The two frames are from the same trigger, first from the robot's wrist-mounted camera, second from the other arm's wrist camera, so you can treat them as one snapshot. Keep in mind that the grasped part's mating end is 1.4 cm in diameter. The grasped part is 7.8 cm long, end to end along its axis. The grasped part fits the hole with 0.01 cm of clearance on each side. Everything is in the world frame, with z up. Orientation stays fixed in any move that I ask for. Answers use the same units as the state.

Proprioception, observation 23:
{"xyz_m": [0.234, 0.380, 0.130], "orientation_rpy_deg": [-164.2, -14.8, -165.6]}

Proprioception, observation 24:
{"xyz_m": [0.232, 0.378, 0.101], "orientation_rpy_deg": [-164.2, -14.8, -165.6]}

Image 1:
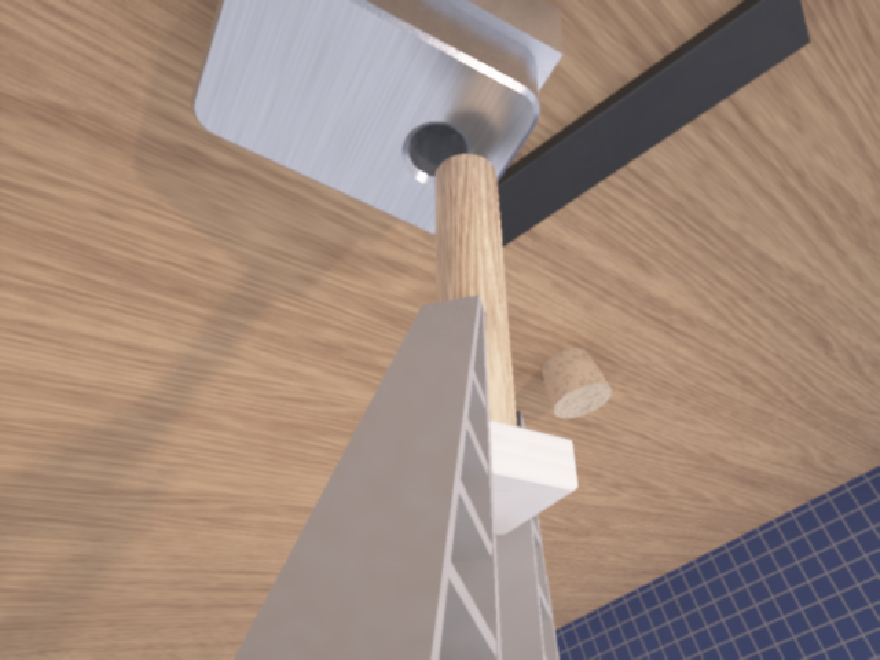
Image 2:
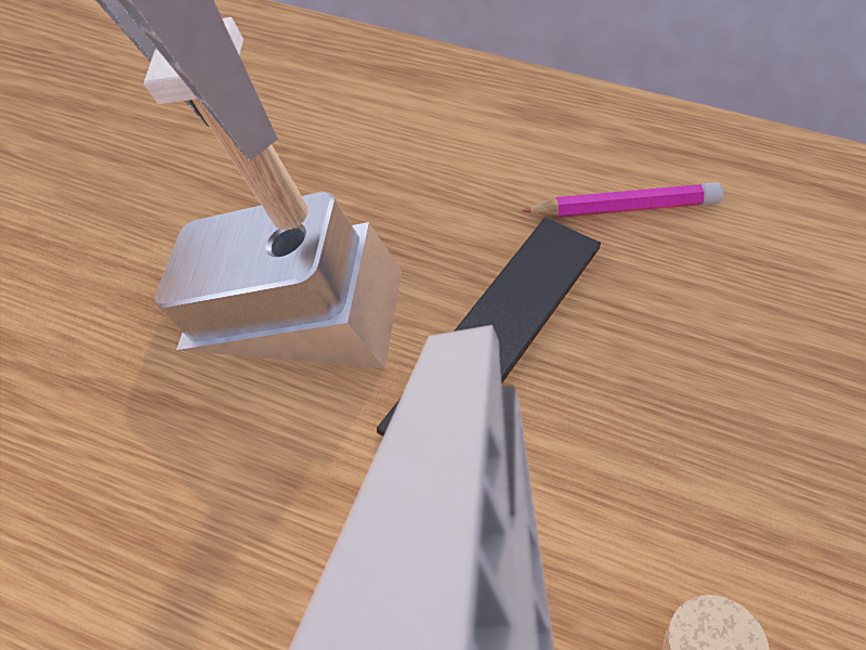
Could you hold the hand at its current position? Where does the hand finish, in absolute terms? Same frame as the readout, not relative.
[0.232, 0.378, 0.101]
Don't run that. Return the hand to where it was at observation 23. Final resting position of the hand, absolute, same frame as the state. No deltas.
[0.234, 0.380, 0.130]
